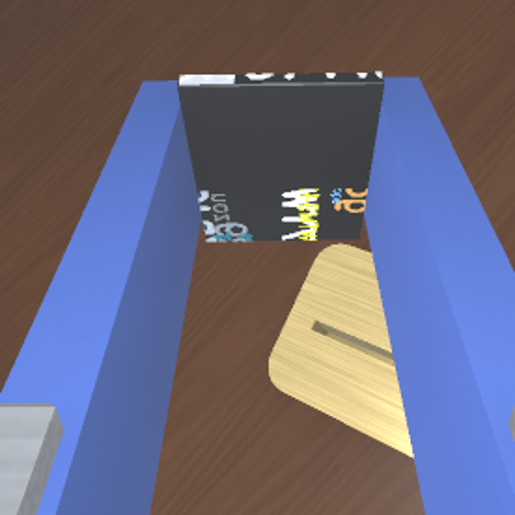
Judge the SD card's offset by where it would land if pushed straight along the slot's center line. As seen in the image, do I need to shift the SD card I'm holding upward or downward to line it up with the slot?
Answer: downward

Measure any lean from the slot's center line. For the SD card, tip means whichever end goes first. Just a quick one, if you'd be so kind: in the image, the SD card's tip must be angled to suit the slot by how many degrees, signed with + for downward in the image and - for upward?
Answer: -11.1°

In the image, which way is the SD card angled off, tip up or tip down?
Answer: Tip down

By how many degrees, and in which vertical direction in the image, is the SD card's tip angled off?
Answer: 11.1° down

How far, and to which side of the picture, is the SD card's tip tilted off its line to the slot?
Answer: 18.1° to the left

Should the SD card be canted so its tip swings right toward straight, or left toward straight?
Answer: Right

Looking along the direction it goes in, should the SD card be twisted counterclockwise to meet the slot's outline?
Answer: No.

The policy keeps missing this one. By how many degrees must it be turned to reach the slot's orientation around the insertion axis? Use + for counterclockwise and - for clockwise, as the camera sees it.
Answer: -29.8°

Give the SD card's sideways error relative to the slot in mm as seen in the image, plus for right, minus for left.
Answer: +2 mm

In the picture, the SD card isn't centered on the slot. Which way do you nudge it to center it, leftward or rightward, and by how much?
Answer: Leftward, 2 mm

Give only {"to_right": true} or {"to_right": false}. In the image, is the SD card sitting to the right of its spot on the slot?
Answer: {"to_right": true}
